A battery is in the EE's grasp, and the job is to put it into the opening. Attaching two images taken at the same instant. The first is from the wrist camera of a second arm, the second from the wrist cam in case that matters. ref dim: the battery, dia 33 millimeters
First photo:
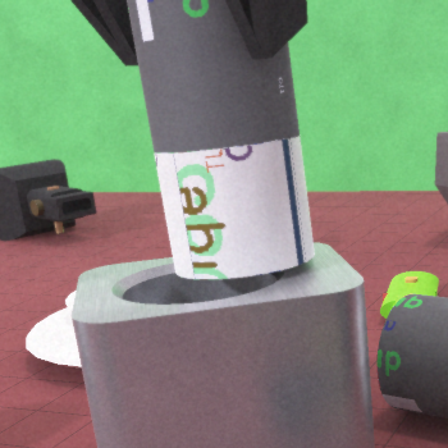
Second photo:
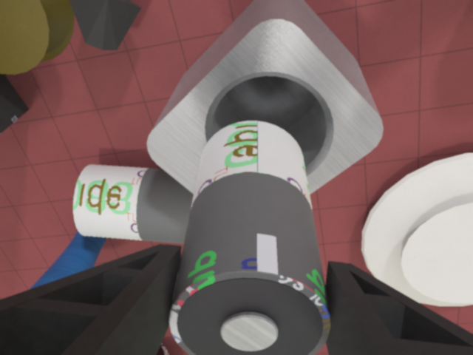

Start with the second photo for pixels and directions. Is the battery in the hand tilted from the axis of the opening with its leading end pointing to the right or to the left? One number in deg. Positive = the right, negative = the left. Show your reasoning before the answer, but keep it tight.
Leading end at [252, 166]
50 mm back along its center line: [250, 287]
If it were straight, that would be at [237, 284]
The difference has a component of 13.2 px to the right
At about 4.46 px/mm, that's 13.2 / 4.46 = 3.0 mm
Its tail end leans asin(3.0 / 50) = 3° that way, so its leading end points to the left
Final answer: -3

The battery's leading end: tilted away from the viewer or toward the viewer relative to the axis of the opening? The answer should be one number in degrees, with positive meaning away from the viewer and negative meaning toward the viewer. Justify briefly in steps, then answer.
If it were straight, the battery would be seen about 32° from end-on
It's seen about 33° from end-on
Its tail end leans 33 - 32 = 1° away from the viewer, so its leading end points toward the viewer
Final answer: -1

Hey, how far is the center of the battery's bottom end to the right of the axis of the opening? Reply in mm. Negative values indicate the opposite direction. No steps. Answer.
-4.0

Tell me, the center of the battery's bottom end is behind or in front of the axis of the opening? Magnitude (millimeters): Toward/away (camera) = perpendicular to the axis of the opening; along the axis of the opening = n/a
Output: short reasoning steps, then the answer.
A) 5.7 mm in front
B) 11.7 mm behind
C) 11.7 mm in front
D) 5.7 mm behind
The second photo: leading end at [252, 166], opening at [268, 133]
The first photo: leading end at [245, 263], opening at [199, 278]
Let g be the gap along the axis, d the offset away from the second photo's camera, and s the offset to the right in the second photo
s ≈ -4.0 mm
In the second photo it looks 10.8 mm out along the axis: 0.46 g + 0.89 d + 0.03 s = 10.8
In the first photo it looks 2.3 mm out along the axis: 0.97 g + 0.17 d + 0.18 s = 2.3
Solving: g = 1.1 mm, d = 11.7 mm
Final answer: B
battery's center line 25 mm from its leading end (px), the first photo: [229, 156]
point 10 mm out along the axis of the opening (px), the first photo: [193, 236]
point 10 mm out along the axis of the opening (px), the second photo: [267, 149]
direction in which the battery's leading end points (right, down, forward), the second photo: [0.05, -0.56, 0.83]
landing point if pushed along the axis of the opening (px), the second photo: [252, 164]
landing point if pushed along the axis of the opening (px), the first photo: [246, 268]

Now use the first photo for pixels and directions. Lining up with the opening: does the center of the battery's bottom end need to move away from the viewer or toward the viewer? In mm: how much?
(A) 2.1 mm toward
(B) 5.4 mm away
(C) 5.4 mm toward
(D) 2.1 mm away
C

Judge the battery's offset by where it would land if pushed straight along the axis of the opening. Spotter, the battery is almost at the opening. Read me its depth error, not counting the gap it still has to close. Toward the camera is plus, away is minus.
-5.4 mm
